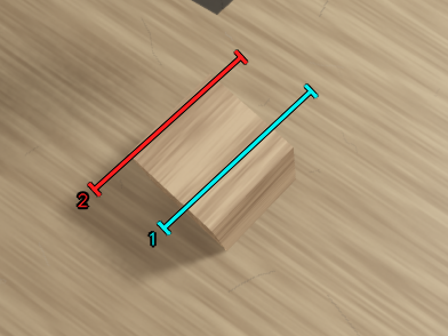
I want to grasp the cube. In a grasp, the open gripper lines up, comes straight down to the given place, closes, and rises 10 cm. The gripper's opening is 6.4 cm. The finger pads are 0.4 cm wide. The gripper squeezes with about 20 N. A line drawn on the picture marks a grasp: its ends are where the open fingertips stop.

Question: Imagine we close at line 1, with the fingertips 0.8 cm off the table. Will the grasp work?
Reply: Yes.
